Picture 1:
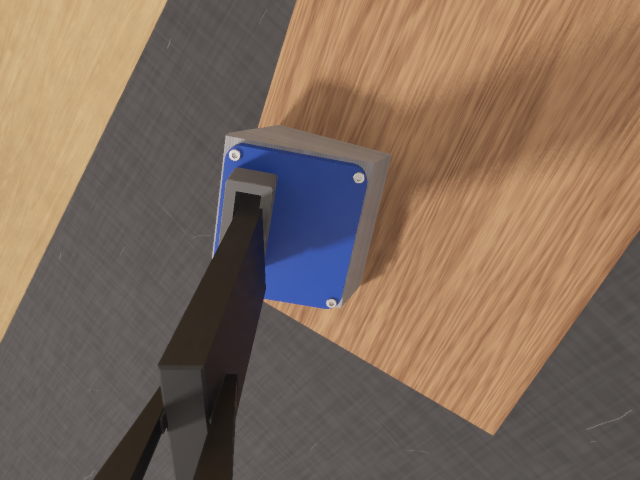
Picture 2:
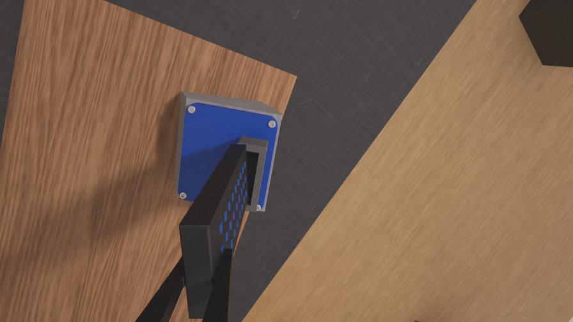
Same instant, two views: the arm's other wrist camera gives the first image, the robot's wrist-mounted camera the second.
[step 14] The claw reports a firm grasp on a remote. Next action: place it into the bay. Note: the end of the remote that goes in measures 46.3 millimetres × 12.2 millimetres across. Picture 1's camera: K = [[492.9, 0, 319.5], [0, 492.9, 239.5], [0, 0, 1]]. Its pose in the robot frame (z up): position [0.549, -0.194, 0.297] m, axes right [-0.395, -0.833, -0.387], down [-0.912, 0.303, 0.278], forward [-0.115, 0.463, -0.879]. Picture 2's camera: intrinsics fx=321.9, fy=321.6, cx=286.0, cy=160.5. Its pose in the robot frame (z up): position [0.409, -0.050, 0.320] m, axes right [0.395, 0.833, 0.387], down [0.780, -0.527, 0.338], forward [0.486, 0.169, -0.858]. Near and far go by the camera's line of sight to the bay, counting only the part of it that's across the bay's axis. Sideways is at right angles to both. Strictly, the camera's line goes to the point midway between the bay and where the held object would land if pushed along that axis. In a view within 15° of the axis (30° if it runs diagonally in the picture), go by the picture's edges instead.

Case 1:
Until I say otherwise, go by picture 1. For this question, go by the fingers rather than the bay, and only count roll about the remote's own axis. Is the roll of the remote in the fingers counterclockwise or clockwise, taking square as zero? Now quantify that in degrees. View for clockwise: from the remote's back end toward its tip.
0.0 degrees
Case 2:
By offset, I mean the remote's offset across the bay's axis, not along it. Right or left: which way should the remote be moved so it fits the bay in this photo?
left
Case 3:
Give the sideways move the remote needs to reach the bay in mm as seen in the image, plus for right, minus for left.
-7.4 mm
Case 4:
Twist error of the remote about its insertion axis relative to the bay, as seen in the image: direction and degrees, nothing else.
counterclockwise 10.5°
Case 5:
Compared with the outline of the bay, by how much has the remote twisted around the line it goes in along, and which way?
Anticlockwise, 10.5°.
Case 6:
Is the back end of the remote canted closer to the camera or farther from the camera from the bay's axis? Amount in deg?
0.0 degrees
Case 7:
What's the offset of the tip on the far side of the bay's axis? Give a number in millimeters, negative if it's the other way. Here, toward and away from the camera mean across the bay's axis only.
4.5
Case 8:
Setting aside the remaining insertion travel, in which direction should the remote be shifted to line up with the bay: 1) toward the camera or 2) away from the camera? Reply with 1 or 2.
1
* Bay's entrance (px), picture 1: x=242, y=235
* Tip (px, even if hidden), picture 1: x=252, y=249
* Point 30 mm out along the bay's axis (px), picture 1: x=233, y=258
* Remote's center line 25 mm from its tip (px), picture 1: x=245, y=269
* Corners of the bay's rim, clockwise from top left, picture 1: x=235, y=191, x=261, y=195, x=249, y=277, x=225, y=273
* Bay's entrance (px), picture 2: x=246, y=178
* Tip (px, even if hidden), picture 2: x=239, y=171
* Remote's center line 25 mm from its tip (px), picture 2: x=235, y=182
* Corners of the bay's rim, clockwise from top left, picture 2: x=243, y=150, x=259, y=153, x=250, y=205, x=235, y=203
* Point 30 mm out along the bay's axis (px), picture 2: x=242, y=192
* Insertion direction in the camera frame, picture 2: [-0.01, -0.29, 0.96]
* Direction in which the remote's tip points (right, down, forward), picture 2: [-0.01, -0.29, 0.96]
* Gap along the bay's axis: 2.3 mm
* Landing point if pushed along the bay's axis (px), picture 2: x=240, y=170
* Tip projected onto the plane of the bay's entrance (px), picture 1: x=253, y=247
